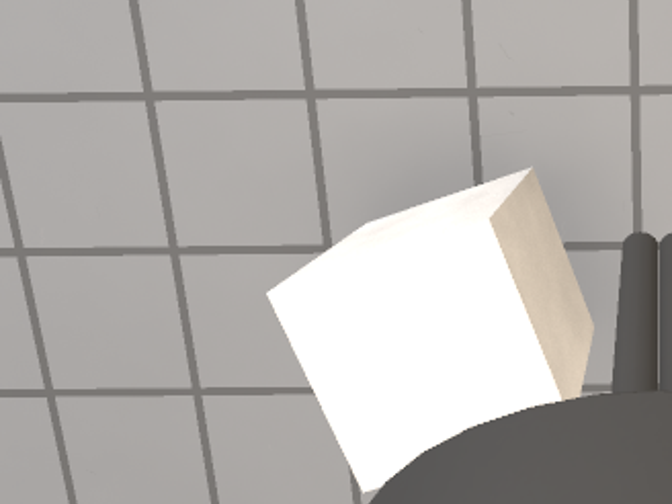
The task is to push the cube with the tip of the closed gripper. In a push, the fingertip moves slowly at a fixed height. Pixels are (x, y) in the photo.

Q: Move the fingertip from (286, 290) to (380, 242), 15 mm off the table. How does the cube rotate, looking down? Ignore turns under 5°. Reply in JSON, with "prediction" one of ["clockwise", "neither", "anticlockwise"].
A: {"prediction": "clockwise"}

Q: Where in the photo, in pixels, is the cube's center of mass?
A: (456, 312)

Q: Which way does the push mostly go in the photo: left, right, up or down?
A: right
